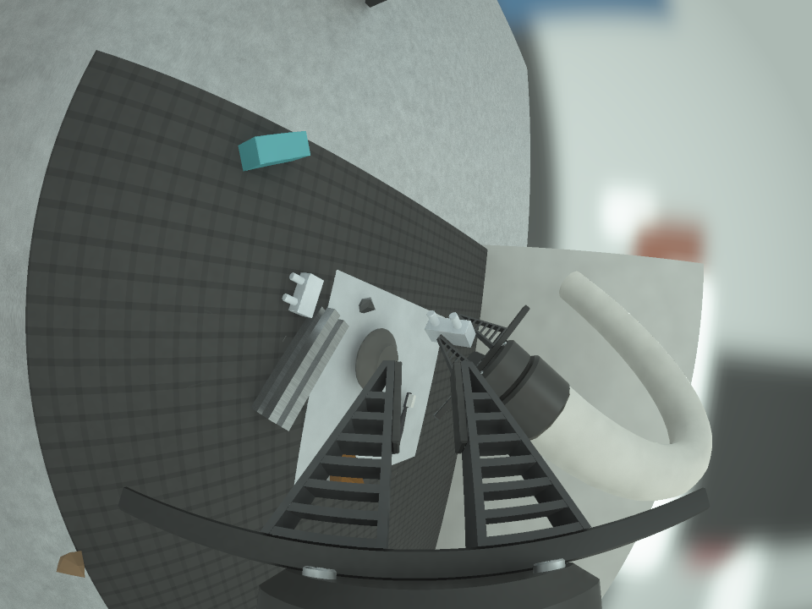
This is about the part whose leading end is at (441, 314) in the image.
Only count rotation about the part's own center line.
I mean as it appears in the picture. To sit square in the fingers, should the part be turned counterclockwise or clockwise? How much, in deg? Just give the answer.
clockwise, 20°
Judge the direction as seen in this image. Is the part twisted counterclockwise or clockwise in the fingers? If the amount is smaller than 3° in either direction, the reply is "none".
counterclockwise
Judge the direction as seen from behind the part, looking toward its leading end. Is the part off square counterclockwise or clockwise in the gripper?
clockwise
